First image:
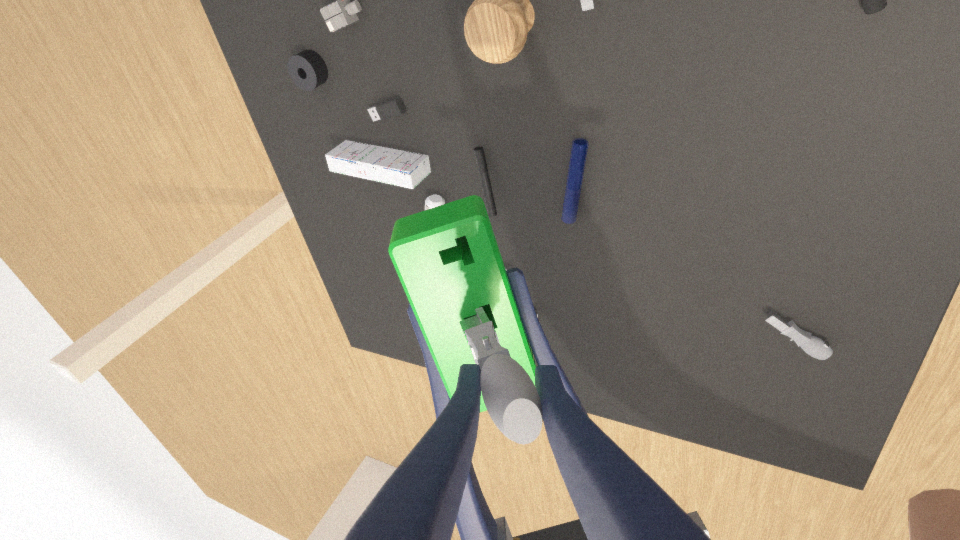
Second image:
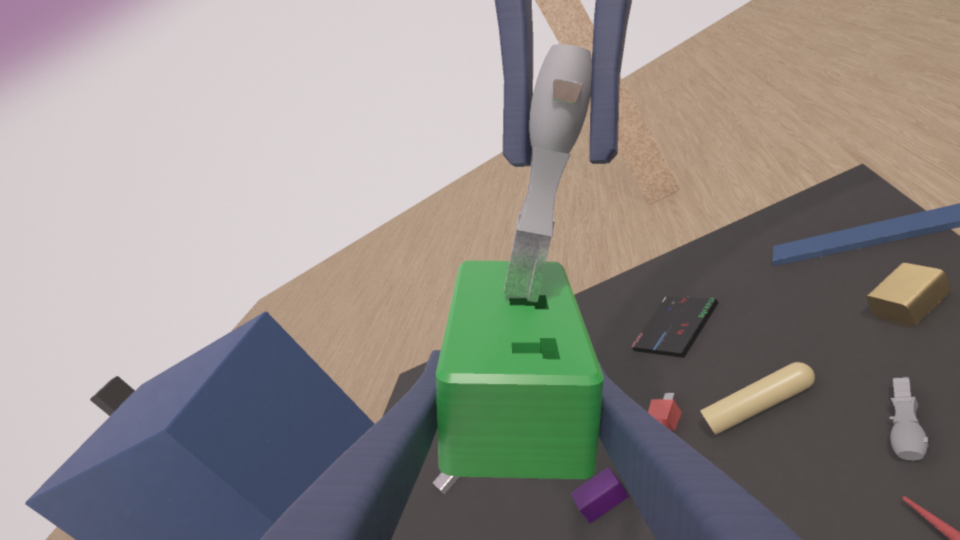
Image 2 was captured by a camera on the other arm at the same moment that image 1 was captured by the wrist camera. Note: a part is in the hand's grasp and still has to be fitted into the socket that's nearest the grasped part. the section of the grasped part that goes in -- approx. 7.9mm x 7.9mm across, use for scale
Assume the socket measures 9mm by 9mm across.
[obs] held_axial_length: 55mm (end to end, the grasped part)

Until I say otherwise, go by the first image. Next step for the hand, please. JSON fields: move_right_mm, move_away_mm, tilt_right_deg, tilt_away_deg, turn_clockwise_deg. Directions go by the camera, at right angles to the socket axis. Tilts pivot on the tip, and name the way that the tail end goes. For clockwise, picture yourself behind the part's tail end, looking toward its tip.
{"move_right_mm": 2.1, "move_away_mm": 0.5, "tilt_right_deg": -9, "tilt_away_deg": 6, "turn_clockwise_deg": -2}
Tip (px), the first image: (472, 321)
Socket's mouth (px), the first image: (479, 320)
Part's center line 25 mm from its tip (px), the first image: (491, 358)
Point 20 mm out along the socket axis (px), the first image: (484, 356)
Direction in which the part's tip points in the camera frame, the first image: [-0.20, -0.29, 0.93]
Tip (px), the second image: (520, 294)
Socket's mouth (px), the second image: (528, 301)
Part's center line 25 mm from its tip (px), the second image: (541, 190)
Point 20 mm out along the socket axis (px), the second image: (531, 219)
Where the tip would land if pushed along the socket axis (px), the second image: (519, 300)
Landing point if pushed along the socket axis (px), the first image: (472, 319)
